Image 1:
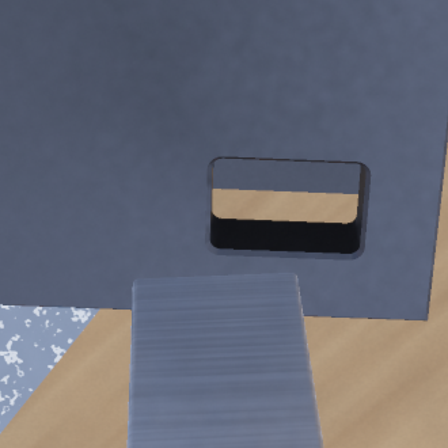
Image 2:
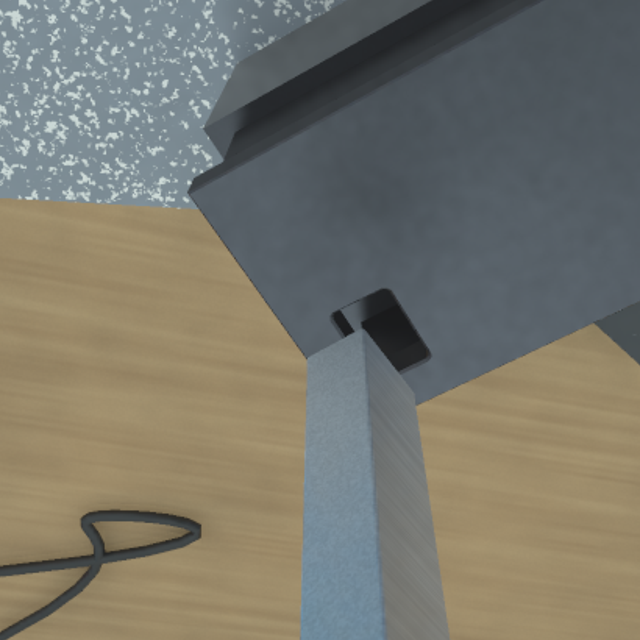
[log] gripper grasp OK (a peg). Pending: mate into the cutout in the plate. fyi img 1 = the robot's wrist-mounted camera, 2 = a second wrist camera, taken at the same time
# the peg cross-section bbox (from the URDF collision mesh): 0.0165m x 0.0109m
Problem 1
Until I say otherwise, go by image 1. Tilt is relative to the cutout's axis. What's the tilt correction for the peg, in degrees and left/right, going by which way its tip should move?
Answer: 4° right
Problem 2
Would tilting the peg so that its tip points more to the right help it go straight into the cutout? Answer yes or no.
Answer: yes
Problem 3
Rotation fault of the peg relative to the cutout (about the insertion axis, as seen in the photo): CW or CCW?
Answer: CCW
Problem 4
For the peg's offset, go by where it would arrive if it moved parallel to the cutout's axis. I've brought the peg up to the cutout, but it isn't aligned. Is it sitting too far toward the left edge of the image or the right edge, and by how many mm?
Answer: The left edge, 7.5 mm
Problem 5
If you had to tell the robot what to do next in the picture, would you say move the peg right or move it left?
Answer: I'd say move it right.
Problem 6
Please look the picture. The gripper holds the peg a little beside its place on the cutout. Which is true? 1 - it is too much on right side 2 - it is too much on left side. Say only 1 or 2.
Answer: 2
